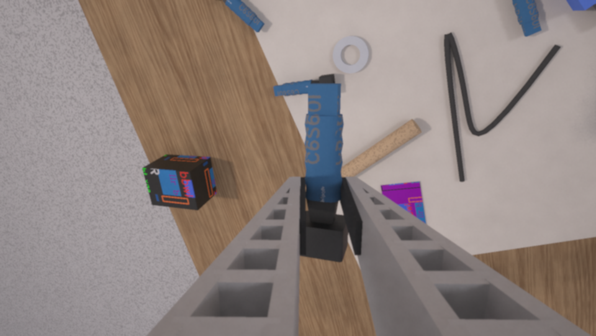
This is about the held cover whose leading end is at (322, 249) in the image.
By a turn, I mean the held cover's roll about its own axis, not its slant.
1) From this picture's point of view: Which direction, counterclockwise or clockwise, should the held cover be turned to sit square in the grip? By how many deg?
Counterclockwise, 16.4°

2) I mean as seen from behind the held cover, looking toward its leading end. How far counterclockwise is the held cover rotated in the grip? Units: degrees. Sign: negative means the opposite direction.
-16.4
